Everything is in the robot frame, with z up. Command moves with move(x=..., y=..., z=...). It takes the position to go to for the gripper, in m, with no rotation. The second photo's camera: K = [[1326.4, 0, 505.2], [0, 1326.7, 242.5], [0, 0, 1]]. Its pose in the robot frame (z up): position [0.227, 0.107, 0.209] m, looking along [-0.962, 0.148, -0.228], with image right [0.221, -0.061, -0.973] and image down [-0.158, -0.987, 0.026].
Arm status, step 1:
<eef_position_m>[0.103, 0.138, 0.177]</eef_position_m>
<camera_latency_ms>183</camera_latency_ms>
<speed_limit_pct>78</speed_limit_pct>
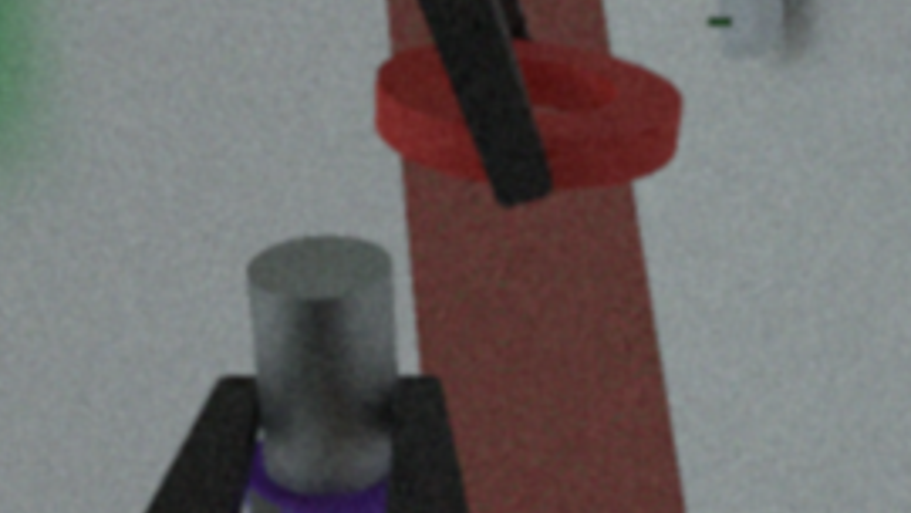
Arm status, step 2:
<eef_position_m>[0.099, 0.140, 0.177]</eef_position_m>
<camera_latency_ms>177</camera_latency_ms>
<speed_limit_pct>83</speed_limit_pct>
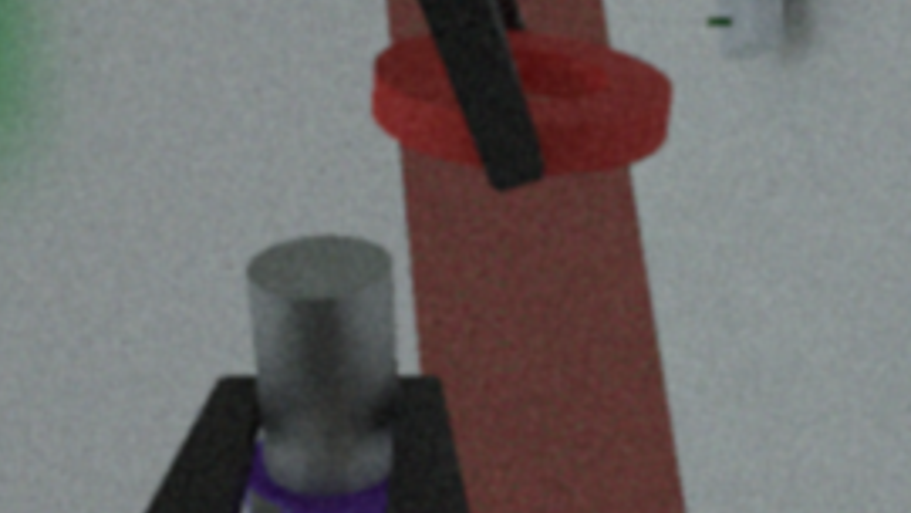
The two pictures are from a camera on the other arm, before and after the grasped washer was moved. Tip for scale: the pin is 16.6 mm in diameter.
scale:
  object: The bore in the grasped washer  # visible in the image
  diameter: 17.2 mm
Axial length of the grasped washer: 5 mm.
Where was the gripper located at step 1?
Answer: [0.103, 0.138, 0.177]
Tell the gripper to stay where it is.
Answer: move(x=0.099, y=0.140, z=0.177)
